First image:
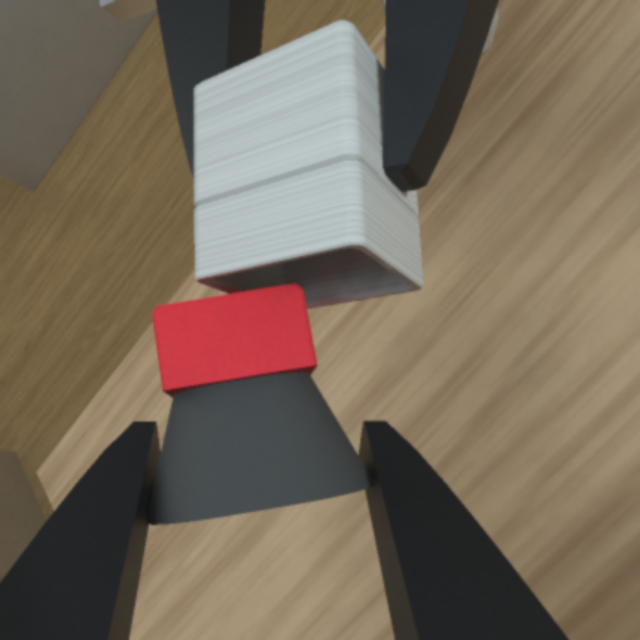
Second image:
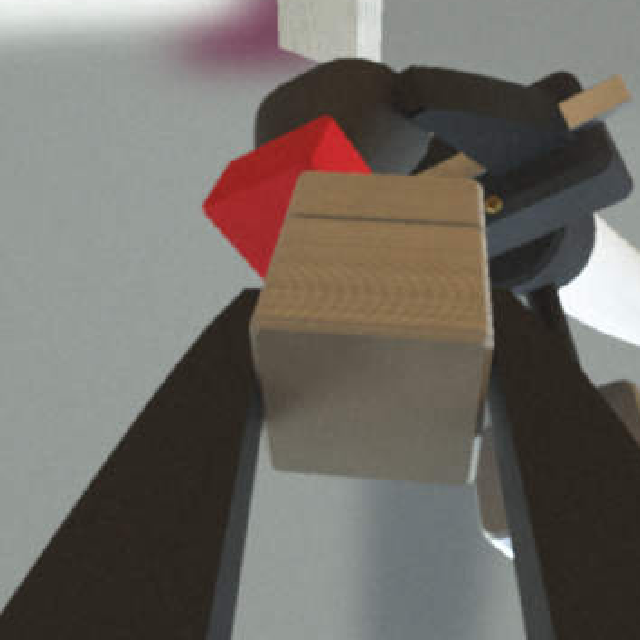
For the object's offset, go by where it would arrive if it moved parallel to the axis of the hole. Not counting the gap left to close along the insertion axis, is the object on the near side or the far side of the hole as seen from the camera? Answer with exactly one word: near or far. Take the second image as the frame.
far
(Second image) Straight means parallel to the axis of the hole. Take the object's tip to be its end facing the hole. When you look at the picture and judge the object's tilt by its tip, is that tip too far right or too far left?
The tip is too far left.
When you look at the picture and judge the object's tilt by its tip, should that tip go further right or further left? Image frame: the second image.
The tip should go further right.
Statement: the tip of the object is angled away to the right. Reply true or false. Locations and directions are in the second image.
false
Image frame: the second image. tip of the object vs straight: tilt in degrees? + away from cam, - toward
+5.7°
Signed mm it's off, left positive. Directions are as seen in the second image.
19.7 mm
